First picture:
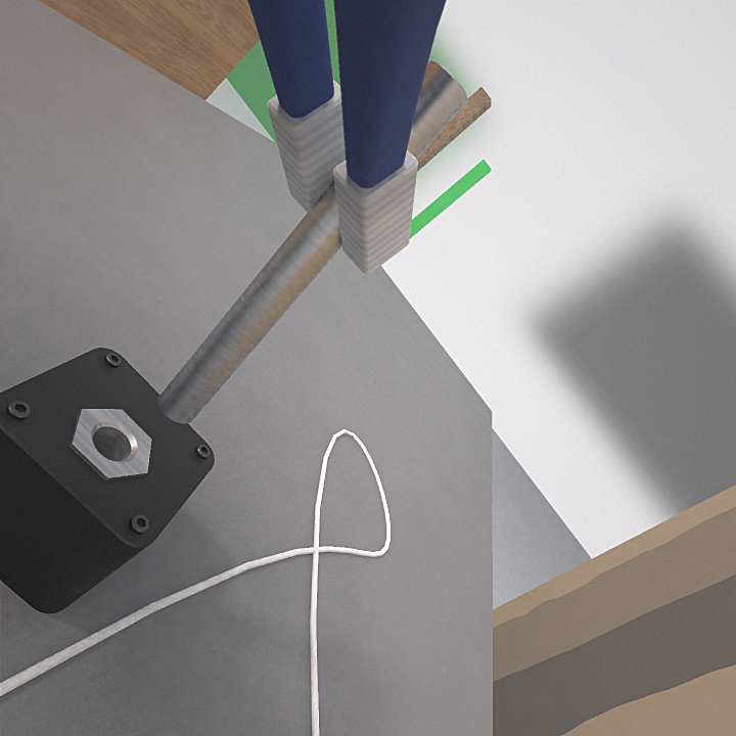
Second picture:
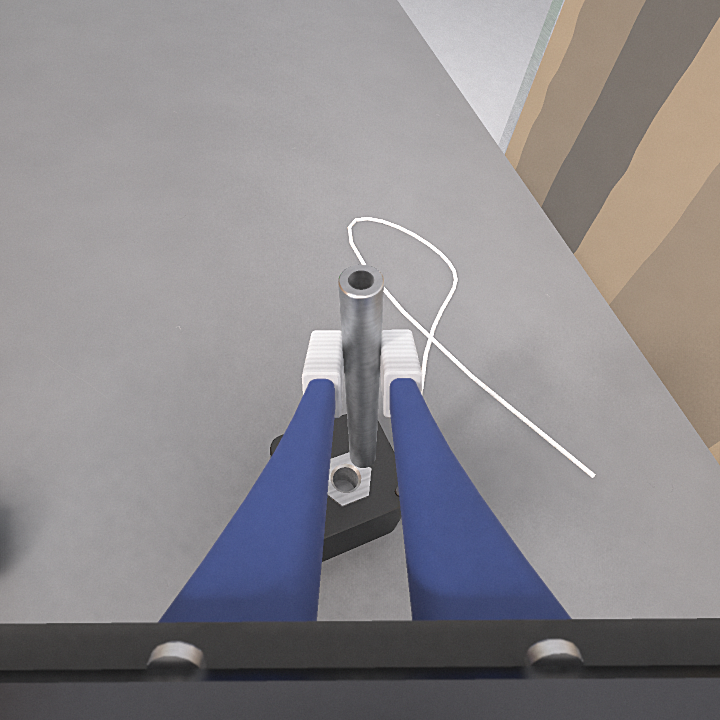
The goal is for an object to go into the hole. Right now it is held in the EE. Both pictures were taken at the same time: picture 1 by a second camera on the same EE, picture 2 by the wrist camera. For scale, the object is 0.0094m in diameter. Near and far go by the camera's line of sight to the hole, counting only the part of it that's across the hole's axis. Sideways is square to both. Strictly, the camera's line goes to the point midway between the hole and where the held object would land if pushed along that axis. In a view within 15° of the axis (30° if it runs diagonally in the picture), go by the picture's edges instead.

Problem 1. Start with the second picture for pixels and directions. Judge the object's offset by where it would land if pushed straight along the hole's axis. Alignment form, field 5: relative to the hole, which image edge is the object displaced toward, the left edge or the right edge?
Right edge
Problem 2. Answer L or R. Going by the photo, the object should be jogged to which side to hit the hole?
L
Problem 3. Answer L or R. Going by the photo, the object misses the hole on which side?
R
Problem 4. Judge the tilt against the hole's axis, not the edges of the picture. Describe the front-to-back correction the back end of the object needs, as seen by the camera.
Leaning away from the camera
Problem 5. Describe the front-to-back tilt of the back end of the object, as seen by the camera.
Leaning toward the camera
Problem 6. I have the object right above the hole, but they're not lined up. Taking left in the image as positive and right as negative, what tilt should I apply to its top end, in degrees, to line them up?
-7°
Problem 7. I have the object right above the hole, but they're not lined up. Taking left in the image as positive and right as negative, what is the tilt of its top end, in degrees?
7°
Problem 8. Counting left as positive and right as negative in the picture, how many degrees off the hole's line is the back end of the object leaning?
7°
